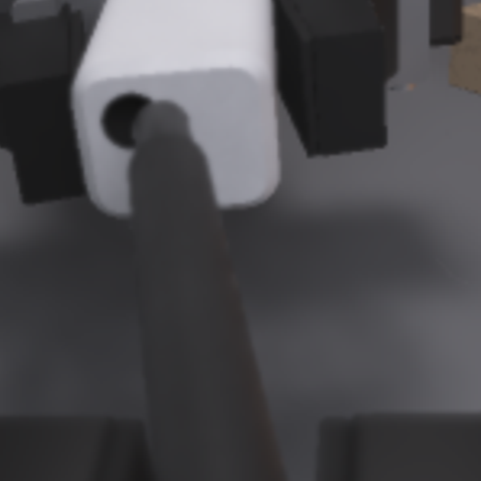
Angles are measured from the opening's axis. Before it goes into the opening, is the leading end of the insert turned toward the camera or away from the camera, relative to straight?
away

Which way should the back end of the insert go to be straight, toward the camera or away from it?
Away from the camera, by 5°.

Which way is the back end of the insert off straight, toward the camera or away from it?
Toward the camera, by 5°.

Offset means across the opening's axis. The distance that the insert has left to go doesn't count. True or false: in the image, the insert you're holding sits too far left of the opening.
False

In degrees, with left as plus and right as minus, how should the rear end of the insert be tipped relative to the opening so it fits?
+7°

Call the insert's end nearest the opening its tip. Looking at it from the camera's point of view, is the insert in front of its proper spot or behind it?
front

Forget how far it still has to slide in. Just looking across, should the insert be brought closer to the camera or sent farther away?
farther away

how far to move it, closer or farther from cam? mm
farther, 3 mm
